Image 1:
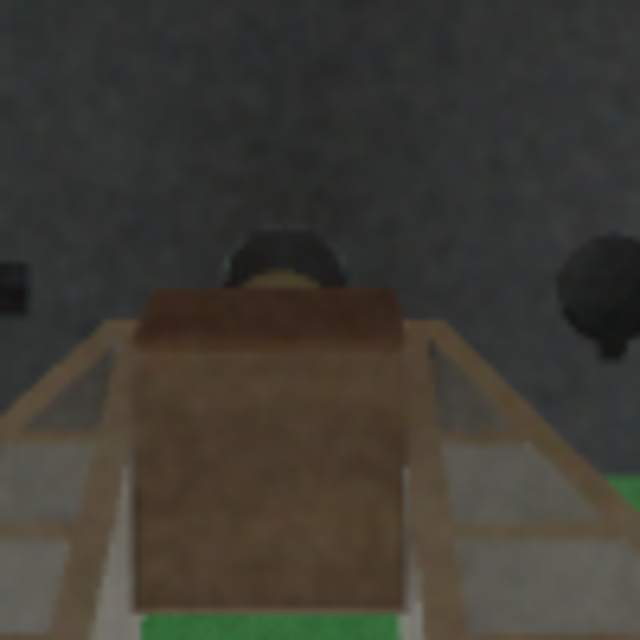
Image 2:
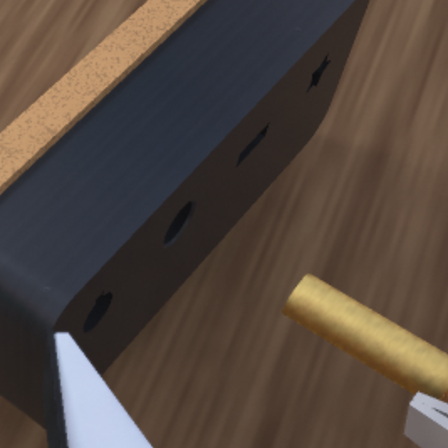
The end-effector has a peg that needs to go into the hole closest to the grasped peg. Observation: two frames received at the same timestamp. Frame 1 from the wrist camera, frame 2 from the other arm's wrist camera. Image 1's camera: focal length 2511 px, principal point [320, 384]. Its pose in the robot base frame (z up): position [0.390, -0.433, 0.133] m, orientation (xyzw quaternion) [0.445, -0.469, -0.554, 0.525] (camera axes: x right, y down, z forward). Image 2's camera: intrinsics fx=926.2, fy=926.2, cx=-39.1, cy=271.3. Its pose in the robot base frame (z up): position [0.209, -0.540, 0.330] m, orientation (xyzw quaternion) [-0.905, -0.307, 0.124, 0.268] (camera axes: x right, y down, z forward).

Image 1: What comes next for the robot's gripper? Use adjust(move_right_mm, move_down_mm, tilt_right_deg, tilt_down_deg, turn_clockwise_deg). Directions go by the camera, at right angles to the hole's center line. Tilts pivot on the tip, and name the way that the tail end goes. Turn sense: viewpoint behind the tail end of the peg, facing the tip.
adjust(0.1, 0.1, 0, 0, 0)
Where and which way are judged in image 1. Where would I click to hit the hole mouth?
[285, 289]
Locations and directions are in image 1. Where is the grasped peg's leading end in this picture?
[280, 334]
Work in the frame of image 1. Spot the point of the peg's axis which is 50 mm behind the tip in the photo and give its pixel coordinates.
[271, 452]
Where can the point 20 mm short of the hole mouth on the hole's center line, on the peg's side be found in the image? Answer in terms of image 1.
[282, 319]
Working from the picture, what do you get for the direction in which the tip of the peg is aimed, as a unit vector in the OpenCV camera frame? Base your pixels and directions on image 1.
[0.00, -0.16, 0.99]
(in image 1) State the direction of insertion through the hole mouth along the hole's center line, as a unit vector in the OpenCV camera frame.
[0.00, -0.16, 0.99]
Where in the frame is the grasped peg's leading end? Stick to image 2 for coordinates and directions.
[295, 293]
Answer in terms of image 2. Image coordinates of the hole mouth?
[179, 224]
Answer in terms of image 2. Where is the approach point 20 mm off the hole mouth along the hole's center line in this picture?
[258, 270]
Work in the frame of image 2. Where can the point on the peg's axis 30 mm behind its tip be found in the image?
[431, 374]
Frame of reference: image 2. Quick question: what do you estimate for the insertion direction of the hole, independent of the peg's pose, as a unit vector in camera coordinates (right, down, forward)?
[-0.75, -0.52, 0.41]
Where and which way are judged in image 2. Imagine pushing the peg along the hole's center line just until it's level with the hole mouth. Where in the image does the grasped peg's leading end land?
[179, 224]
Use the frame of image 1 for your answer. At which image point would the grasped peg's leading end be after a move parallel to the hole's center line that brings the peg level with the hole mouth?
[284, 288]
